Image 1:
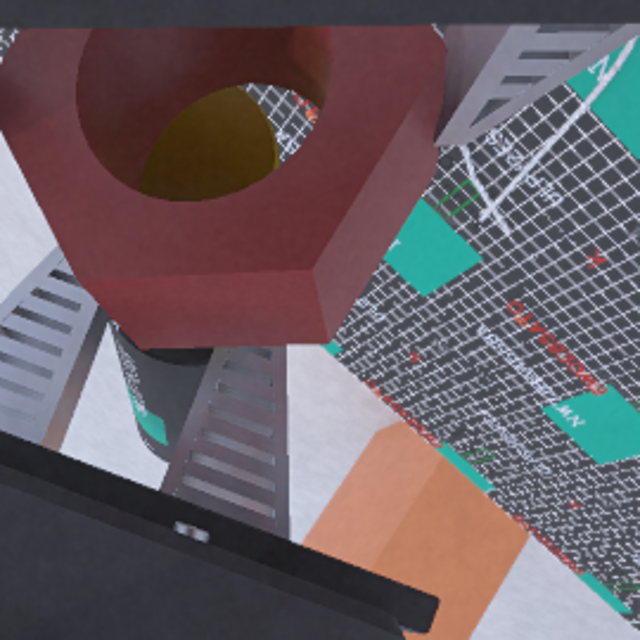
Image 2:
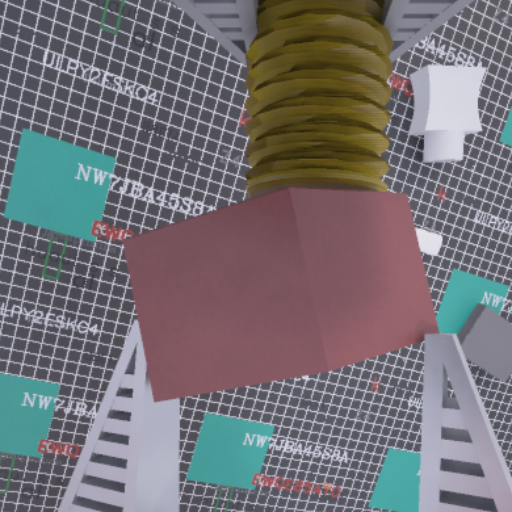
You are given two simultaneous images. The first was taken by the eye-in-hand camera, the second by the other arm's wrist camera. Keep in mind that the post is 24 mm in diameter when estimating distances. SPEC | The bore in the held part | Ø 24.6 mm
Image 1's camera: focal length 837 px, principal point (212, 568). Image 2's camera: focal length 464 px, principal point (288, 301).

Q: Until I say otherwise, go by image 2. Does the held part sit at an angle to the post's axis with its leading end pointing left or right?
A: Left
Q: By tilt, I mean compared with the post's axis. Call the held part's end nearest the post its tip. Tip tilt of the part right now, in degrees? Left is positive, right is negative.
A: +13°
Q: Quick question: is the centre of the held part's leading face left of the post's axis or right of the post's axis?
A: Left
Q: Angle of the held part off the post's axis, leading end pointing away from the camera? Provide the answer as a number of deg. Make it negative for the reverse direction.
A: 5
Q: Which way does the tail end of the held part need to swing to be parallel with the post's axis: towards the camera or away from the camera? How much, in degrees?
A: Away, 5°
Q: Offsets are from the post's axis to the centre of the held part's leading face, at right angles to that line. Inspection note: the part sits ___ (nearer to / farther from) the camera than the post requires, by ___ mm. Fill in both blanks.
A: Nearer to, 4.8 mm
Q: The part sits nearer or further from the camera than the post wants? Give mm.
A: Nearer, 4.8 mm.
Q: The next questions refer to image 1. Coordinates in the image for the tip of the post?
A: (188, 154)
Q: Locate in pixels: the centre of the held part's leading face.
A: (240, 186)
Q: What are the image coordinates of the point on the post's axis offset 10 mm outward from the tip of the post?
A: (187, 104)
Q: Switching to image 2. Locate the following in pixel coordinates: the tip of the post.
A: (316, 197)
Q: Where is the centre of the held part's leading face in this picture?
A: (262, 233)
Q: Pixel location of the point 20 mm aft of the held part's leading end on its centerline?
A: (289, 361)
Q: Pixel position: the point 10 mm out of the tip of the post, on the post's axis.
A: (315, 258)
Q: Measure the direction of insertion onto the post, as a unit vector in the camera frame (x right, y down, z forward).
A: [0.01, -1.00, -0.03]
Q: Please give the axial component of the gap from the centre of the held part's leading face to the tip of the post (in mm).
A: 6.6 mm
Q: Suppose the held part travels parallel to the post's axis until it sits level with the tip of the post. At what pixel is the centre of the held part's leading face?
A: (263, 190)
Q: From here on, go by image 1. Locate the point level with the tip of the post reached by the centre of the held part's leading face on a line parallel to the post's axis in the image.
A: (237, 213)
